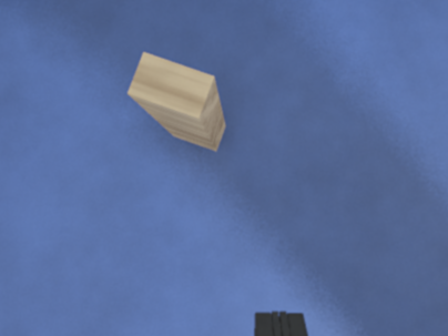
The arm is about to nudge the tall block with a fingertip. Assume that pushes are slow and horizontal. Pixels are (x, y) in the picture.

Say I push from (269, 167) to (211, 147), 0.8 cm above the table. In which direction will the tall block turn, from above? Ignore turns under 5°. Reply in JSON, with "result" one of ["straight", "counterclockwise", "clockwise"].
{"result": "clockwise"}
